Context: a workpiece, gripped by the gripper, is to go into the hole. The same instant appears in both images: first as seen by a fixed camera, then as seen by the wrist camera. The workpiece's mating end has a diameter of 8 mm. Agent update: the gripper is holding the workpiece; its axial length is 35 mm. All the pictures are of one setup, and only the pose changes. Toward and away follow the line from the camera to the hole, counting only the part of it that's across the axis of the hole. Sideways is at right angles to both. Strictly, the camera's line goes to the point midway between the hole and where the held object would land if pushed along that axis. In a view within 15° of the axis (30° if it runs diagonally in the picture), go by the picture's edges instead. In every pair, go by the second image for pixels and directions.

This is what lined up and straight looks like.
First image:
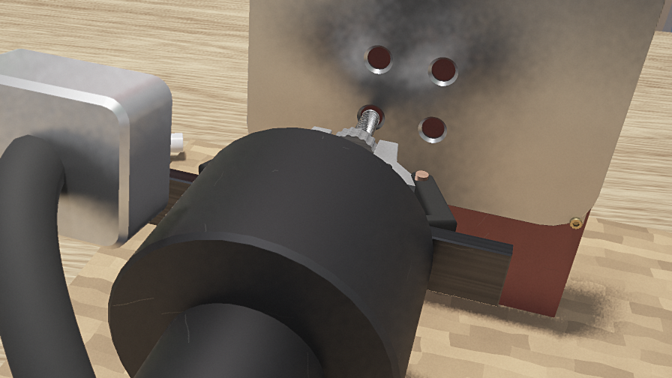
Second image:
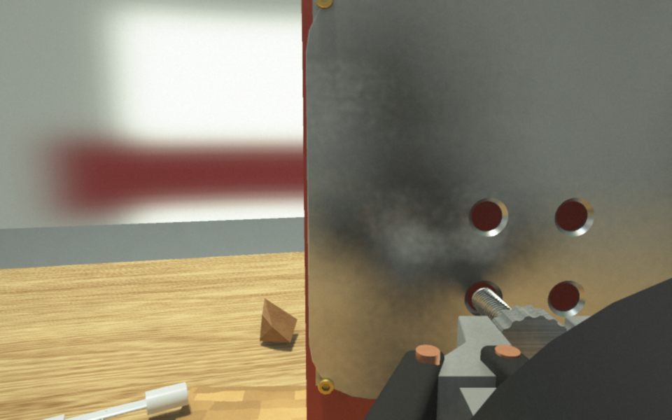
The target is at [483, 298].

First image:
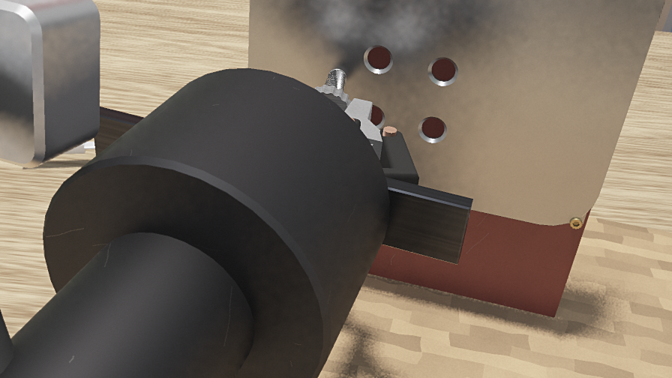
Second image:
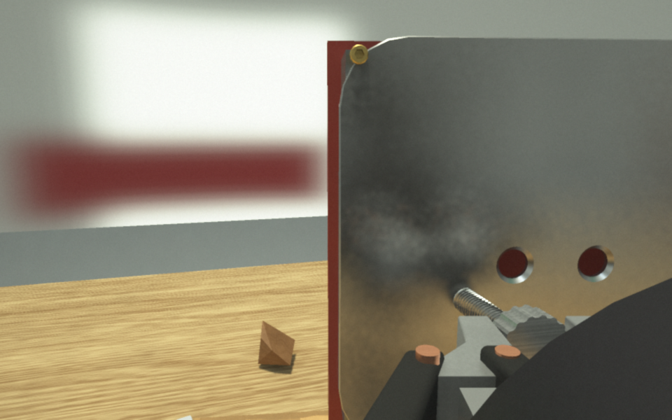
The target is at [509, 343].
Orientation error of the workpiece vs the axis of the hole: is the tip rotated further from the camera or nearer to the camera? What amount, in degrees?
nearer, 6 degrees
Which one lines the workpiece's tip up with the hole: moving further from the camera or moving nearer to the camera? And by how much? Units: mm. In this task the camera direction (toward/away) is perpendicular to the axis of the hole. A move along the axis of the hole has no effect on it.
further, 22 mm
